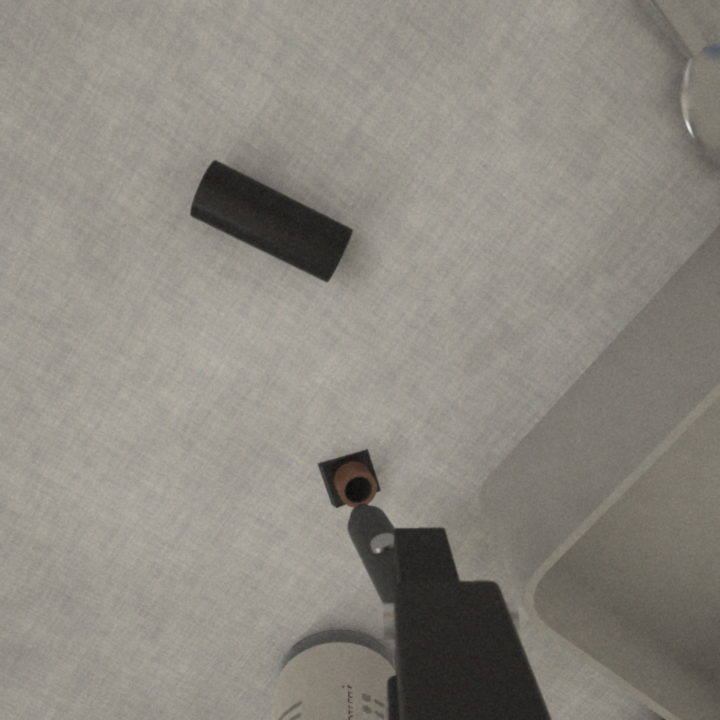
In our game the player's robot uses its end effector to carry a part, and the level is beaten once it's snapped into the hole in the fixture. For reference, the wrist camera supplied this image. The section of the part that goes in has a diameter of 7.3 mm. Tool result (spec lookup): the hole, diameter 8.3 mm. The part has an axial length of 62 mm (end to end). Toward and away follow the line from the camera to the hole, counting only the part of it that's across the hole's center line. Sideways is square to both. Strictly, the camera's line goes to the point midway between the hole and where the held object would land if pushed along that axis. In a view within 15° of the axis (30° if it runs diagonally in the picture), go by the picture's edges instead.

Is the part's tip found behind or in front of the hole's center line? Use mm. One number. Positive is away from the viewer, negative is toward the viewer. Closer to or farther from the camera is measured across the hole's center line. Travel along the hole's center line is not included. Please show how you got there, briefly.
Tip at (361, 515), hole at (358, 489)
Gap along the axis ≈ 17.5 mm
Pushed straight in, it lands at (348, 490)
Its miss has a component of 4.4 px toward the viewer
Scale that way ≈ 2.83 px/mm
Offset = 4.4 / 2.83 = 1.6 mm
So: -1.6
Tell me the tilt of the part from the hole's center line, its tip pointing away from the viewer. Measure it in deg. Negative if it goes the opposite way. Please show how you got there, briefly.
Tip at (361, 515)
30 mm back along its center line: (390, 564)
If it were straight, that would be at (391, 570)
The difference has a component of 5.0 px toward the viewer
At about 3.52 px/mm, that's 5.0 / 3.52 = 1.4 mm
Its rear end leans asin(1.4 / 30) = 3° that way, so its tip points away from the viewer
So: +3
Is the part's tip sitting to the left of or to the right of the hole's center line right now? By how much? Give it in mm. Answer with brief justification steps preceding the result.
Tip at (361, 515), hole at (358, 489)
Gap along the axis ≈ 17.5 mm
Pushed straight in, it lands at (348, 490)
Its miss has a component of 8.6 px to the left
Scale that way ≈ 3.16 px/mm
Offset = 8.6 / 3.16 = 2.7 mm
So: Left, 2.7 mm
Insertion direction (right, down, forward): [-0.23, -0.21, 0.95]
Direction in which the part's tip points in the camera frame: [-0.23, -0.16, 0.96]
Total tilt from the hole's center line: 3°
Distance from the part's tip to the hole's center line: 3.2 mm
